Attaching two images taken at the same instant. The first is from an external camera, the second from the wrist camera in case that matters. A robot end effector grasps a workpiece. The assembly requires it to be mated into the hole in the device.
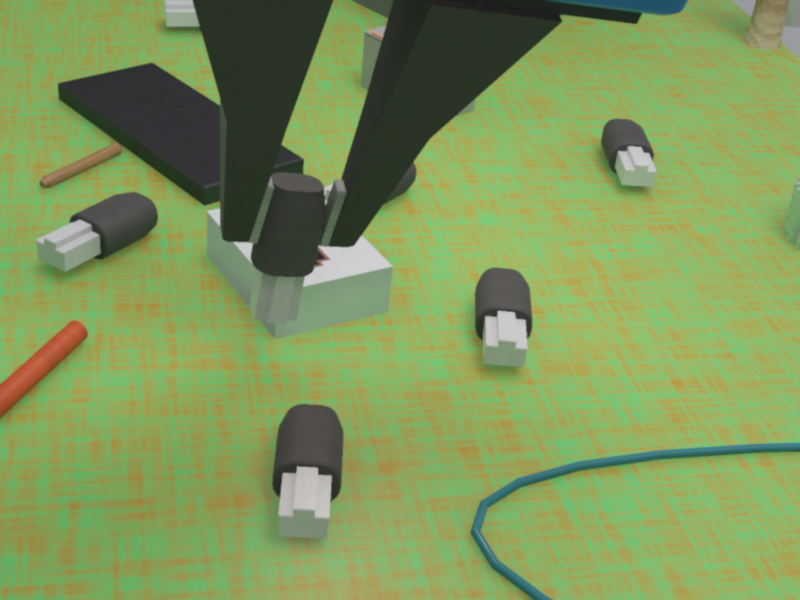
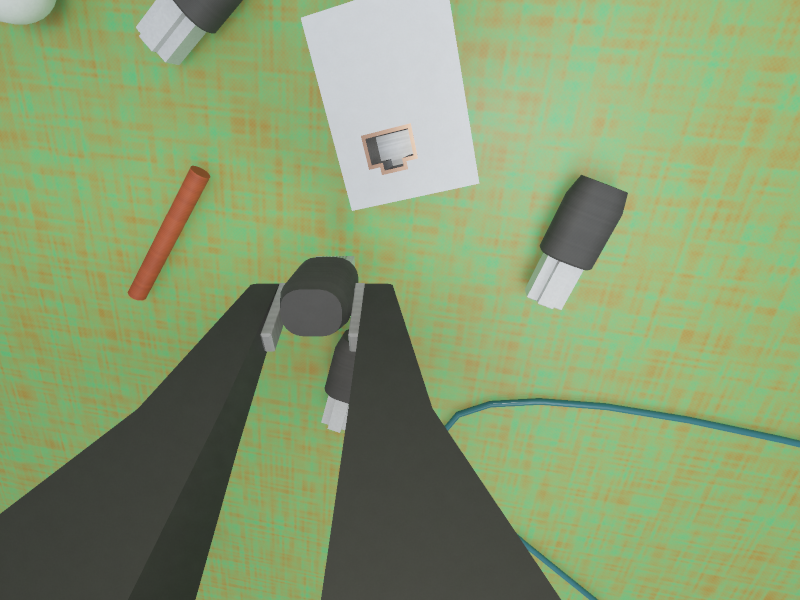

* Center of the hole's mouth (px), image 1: [301, 256]
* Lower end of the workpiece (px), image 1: [272, 314]
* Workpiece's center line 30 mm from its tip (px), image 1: [291, 214]
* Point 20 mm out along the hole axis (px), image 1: [304, 197]
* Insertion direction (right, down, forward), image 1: [-0.08, 0.84, 0.54]
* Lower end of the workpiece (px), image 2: [335, 266]
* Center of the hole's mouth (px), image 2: [389, 147]
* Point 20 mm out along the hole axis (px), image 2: [375, 151]
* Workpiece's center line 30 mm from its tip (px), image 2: [318, 299]
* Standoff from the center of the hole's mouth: 3.9 mm
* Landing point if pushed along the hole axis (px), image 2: [339, 262]
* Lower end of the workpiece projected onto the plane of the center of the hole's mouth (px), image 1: [272, 325]
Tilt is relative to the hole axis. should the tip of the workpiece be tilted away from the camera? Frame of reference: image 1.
yes
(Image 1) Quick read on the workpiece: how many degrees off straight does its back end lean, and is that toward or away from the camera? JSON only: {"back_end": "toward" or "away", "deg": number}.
{"back_end": "away", "deg": 4}
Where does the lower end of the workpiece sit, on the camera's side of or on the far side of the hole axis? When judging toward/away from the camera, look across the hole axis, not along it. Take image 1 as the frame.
Camera's side
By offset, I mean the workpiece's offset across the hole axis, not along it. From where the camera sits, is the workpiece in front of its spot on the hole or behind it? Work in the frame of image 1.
in front
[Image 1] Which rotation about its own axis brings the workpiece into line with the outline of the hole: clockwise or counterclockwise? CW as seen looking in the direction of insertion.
Counterclockwise
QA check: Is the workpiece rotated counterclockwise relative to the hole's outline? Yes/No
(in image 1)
No
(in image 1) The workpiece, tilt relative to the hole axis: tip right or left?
Left
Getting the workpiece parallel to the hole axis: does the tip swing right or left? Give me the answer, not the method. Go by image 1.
Right
